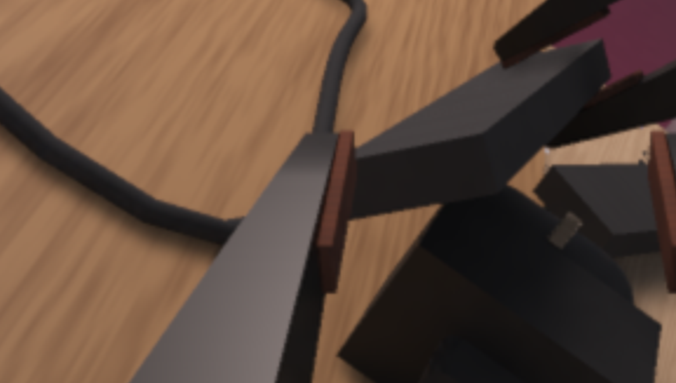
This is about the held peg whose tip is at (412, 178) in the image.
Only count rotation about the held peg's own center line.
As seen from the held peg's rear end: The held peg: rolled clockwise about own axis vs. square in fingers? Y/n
No
